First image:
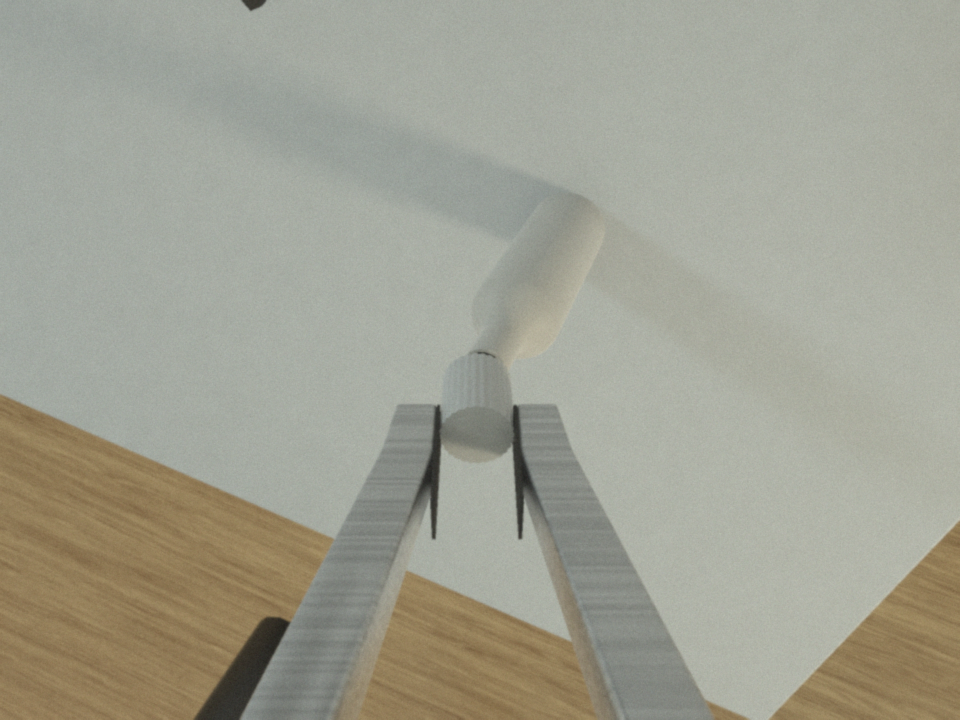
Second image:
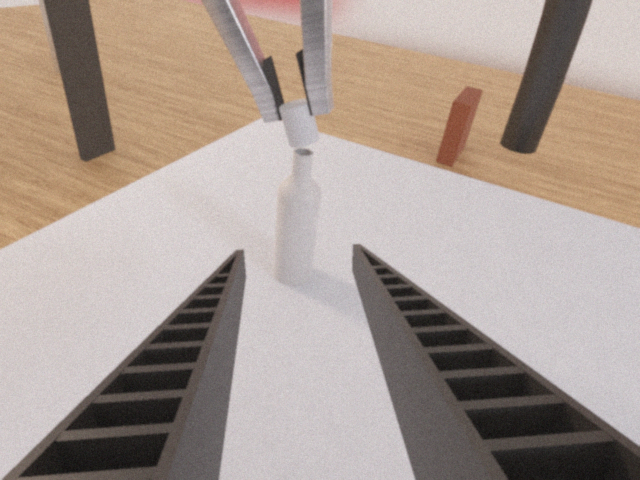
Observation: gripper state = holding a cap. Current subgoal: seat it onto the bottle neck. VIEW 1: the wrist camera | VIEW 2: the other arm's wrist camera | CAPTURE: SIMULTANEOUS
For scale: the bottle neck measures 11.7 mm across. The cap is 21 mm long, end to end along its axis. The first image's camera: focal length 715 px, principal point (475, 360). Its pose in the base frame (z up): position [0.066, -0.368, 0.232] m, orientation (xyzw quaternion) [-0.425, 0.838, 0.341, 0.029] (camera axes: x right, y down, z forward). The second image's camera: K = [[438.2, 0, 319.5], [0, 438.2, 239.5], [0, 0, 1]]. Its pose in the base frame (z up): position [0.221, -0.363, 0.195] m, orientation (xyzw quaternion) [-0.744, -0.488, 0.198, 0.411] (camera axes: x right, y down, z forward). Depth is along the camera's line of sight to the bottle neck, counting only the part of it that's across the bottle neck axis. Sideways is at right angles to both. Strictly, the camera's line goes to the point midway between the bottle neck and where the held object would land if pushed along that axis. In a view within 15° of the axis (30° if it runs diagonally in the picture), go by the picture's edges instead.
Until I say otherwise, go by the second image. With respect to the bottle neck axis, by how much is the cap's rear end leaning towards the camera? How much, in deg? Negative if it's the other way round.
-4.8
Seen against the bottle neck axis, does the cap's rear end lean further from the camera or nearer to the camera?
further
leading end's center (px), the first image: (476, 381)
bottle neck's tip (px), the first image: (485, 367)
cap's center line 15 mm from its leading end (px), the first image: (476, 418)
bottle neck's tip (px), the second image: (303, 151)
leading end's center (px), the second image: (304, 141)
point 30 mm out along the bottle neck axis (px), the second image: (308, 98)
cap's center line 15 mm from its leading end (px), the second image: (297, 115)
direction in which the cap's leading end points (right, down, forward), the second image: [0.23, 0.83, 0.50]
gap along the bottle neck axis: 0.0062 m
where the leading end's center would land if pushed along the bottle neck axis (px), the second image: (303, 151)
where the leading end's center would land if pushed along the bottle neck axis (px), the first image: (484, 367)
